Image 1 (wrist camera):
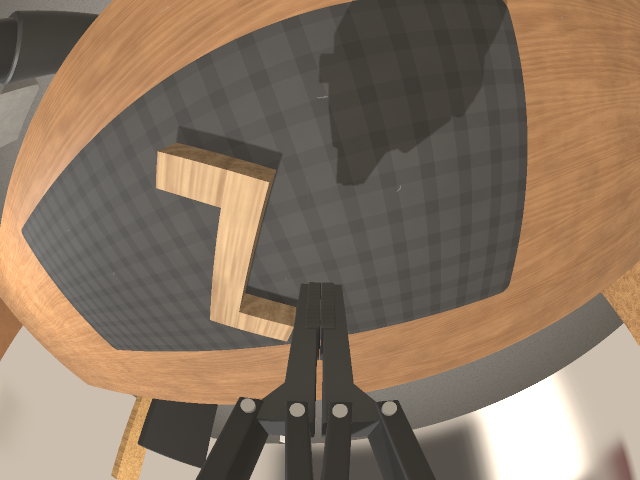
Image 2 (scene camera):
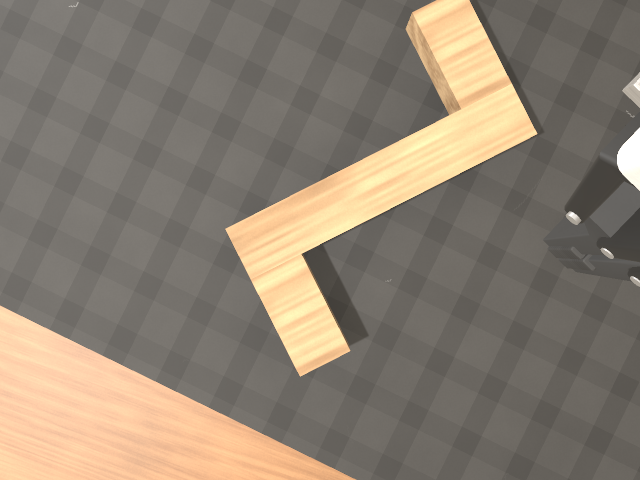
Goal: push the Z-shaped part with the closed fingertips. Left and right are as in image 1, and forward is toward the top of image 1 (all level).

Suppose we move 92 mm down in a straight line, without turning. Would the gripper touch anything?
Yes.
